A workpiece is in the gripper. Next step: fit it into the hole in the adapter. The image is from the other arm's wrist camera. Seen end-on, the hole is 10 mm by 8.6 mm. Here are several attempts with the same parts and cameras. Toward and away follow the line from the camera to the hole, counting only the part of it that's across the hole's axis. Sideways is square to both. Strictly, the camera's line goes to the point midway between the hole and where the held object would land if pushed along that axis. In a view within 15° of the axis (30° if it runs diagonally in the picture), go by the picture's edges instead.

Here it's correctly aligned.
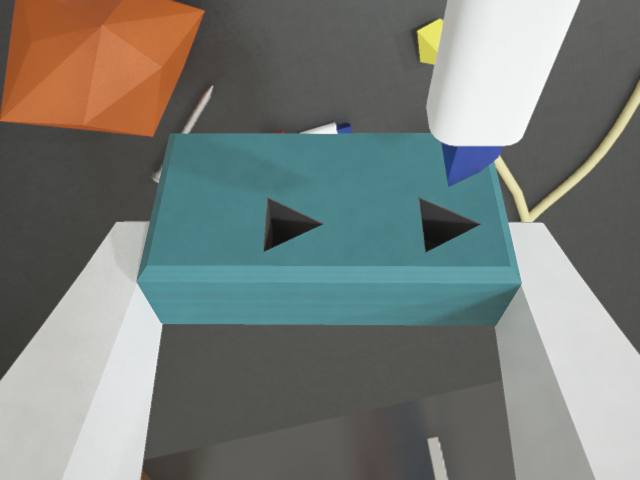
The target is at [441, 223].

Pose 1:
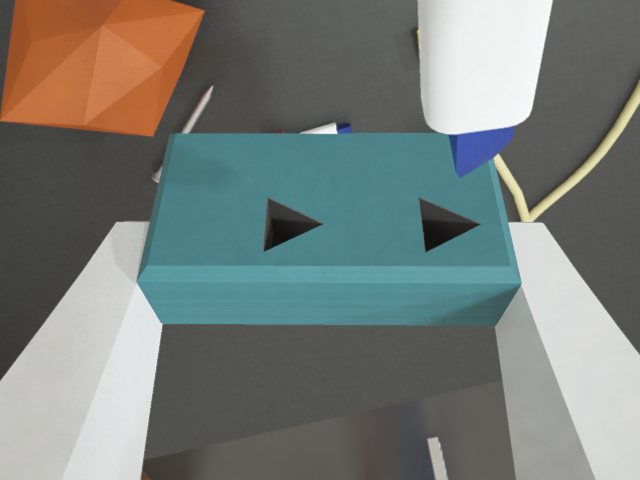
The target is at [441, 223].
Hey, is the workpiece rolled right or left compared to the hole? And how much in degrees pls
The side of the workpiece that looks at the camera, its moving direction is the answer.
1.2° right
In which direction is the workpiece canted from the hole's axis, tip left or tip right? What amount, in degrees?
9.0° right
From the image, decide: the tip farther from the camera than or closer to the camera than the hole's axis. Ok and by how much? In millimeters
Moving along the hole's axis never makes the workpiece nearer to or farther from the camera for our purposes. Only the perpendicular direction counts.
2.5 mm closer

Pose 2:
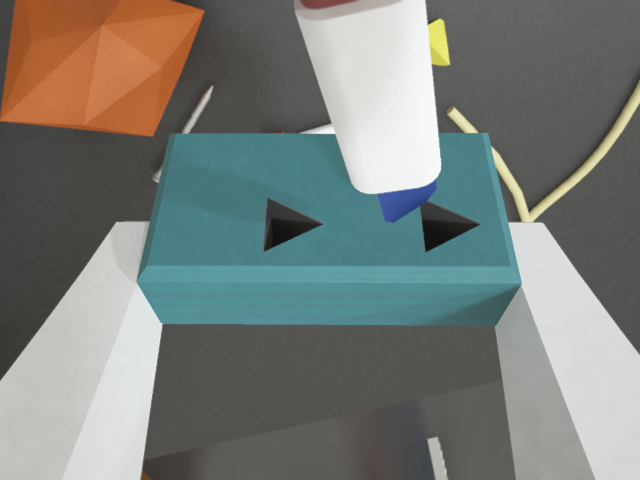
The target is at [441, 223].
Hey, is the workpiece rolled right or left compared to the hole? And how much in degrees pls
0.3° left
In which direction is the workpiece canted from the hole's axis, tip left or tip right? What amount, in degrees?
12.5° right
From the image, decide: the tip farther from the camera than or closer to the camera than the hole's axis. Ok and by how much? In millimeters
4.3 mm closer

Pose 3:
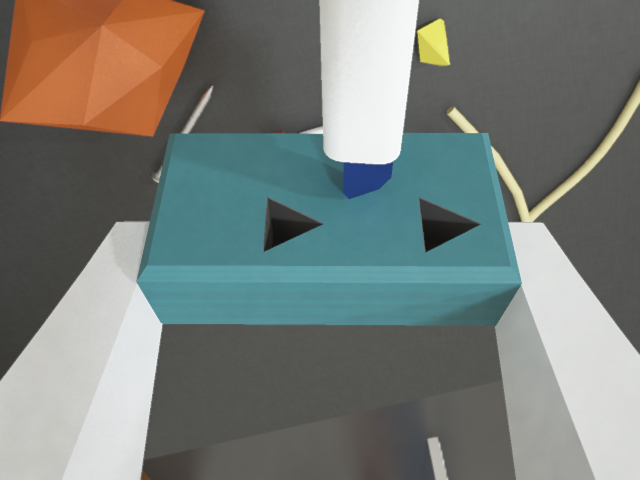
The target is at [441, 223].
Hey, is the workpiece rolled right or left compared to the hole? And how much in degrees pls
6.5° left
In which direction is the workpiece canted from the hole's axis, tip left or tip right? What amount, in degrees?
1.9° right
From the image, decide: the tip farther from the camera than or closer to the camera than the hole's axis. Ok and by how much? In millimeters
3.9 mm farther

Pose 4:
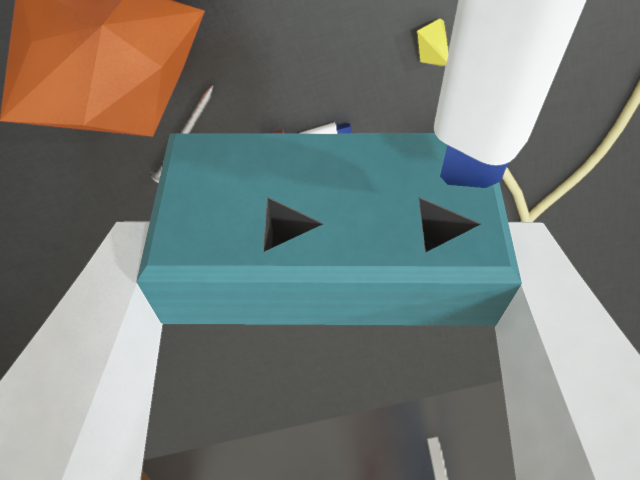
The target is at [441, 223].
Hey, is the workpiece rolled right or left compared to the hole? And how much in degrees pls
37.6° left
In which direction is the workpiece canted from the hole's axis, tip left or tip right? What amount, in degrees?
1.0° right
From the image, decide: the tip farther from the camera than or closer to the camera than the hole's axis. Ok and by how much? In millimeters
3.2 mm farther

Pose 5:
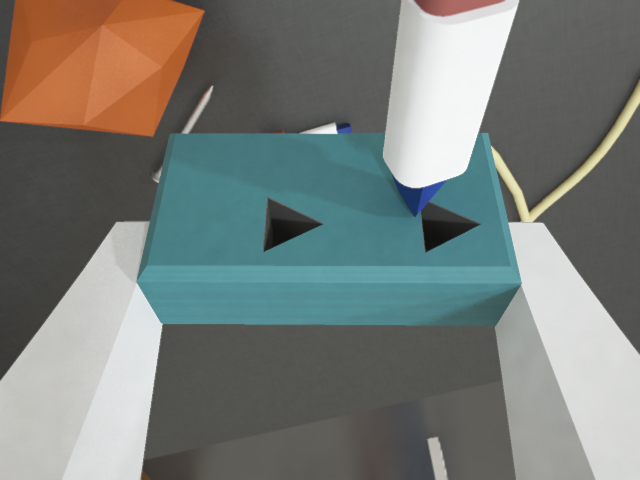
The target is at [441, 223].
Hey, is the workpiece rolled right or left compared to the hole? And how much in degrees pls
22.2° right
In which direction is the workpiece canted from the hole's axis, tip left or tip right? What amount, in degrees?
0.4° right
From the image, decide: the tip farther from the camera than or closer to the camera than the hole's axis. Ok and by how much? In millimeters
2.7 mm farther

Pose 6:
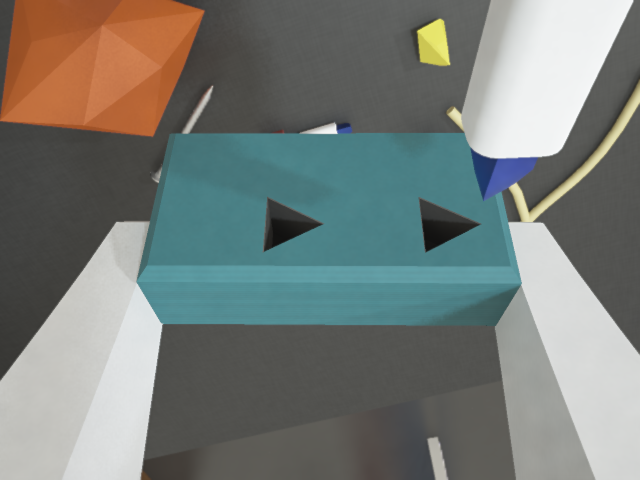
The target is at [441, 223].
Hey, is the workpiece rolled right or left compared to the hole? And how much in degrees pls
3.2° right
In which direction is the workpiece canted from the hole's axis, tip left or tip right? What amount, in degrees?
0.9° right
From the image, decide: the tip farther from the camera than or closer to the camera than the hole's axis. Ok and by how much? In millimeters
0.7 mm closer

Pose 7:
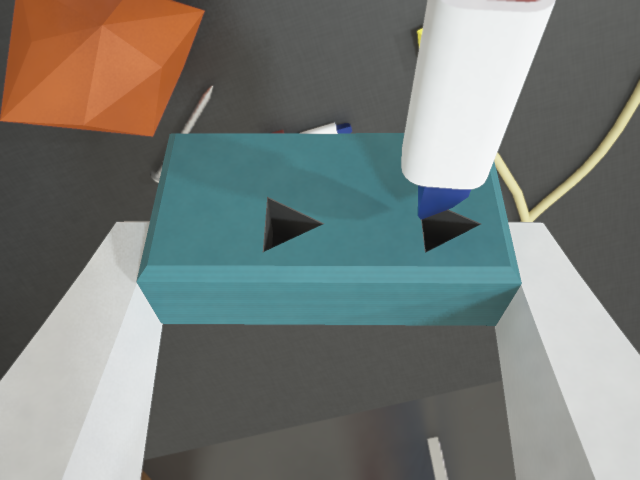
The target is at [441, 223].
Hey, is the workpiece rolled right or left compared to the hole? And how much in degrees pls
5.7° left
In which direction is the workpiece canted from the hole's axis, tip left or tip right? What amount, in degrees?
0.2° left
